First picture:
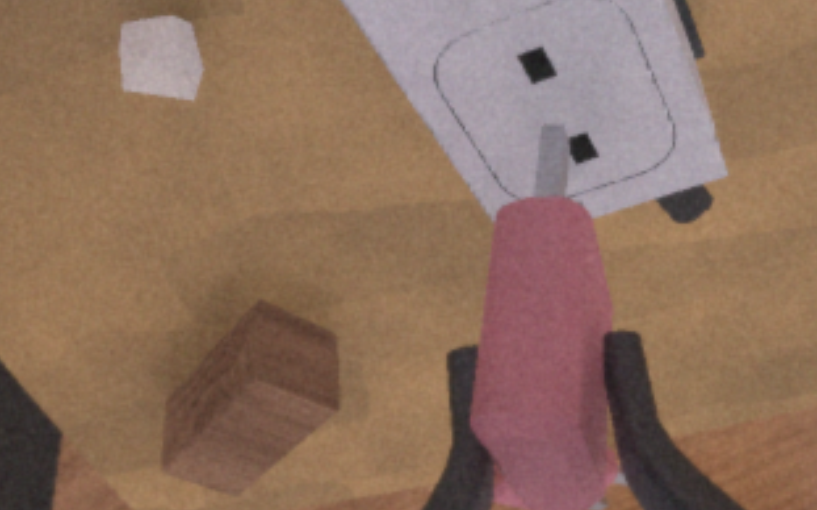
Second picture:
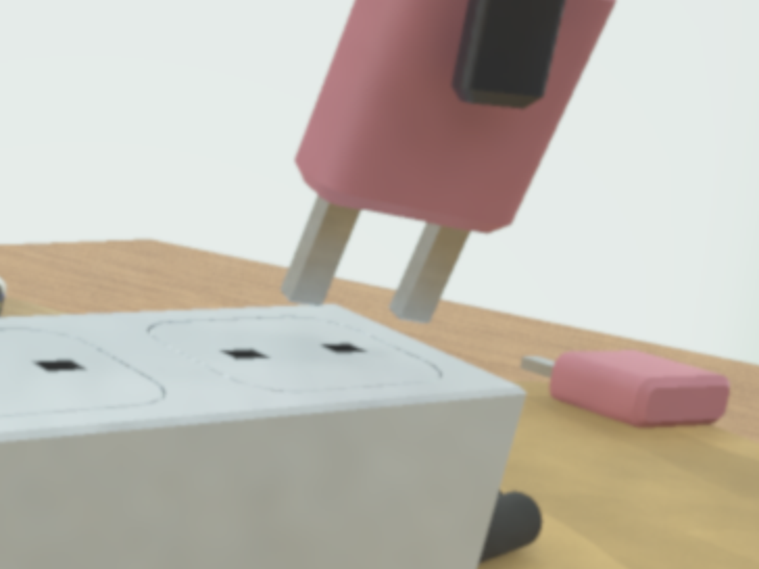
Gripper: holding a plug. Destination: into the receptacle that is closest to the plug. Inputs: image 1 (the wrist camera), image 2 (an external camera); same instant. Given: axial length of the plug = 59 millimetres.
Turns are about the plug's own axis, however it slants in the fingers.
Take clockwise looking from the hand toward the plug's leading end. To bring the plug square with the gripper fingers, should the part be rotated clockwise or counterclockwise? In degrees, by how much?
Clockwise, 11°
